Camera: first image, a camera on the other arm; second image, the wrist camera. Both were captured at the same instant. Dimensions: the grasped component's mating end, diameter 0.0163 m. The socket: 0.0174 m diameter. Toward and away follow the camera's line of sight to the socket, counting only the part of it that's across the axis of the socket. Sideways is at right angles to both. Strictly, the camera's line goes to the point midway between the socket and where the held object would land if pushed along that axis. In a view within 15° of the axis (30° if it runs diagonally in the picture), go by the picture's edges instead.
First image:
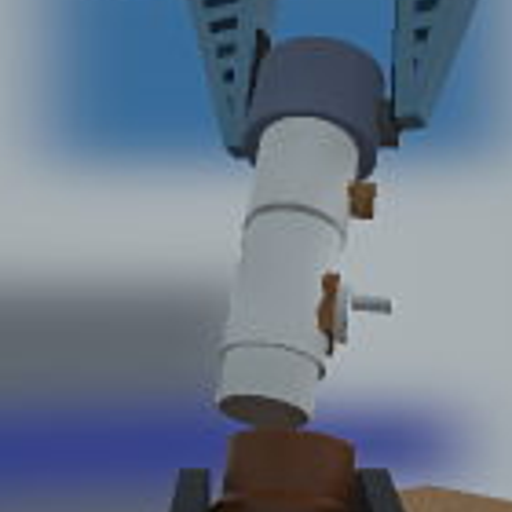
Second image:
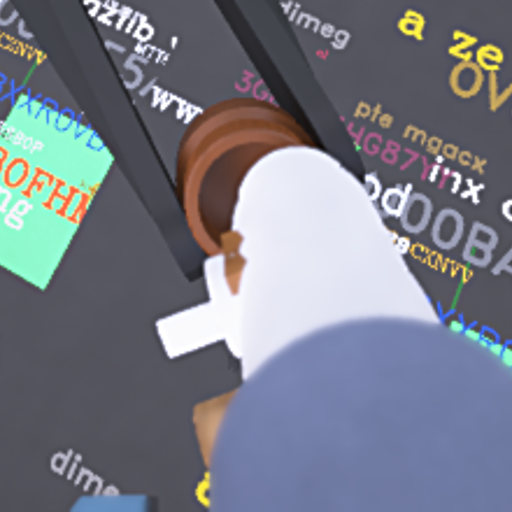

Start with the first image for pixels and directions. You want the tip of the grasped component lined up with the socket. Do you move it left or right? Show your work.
Tip at [263, 412], socket at [291, 443]
Gap along the axis ≈ 5.0 mm
Pushed straight in, it lands at [260, 442]
Its miss has a component of 31.2 px left
Scale that way ≈ 6.1 px/mm
Offset = 31.2 / 6.1 = 5.1 mm
=> Right
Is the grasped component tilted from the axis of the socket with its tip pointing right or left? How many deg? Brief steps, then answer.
Tip at [263, 412]
50 mm back along its center line: [306, 165]
If it were straight, that would be at [287, 149]
The difference has a component of 20.8 px right
At about 5.36 px/mm, that's 20.8 / 5.36 = 3.9 mm
Its back end leans asin(3.9 / 50) = 4° that way, so its tip points left
=> 4° left
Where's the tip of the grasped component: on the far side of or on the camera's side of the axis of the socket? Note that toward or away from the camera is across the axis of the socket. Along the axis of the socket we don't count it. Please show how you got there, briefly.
The first image: tip at [263, 412], socket at [291, 443]
The second image: tip at [296, 202], socket at [256, 201]
Let g be the gap along the axis, d the offset away from the first image's camera, and s the offset to the right in the first image
s ≈ -5.1 mm
In the first image it looks 4.6 mm out along the axis: 0.97 g - 0.22 d = 4.6
In the second image it looks 1.9 mm out along the axis: 0.28 g + 0.95 d + 0.13 s = 1.9
Solving: g = 5.0 mm, d = 1.2 mm
=> Far side
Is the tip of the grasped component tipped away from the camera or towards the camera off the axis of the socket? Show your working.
Tip at [263, 412]
50 mm back along its center line: [306, 165]
If it were straight, that would be at [287, 149]
The difference has a component of 12.3 px away from the camera
At about 2.63 px/mm, that's 12.3 / 2.63 = 4.7 mm
Its back end leans asin(4.7 / 50) = 5° that way, so its tip points towards the camera
=> Towards
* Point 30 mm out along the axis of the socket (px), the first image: [305, 274]
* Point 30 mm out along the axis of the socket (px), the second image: [283, 277]
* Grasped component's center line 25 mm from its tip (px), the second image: [324, 292]
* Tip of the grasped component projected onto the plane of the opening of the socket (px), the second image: [291, 192]
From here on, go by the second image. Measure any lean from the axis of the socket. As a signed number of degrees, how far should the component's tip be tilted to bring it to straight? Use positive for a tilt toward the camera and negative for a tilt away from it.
-6°
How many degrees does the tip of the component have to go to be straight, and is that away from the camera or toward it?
6°, away from the camera
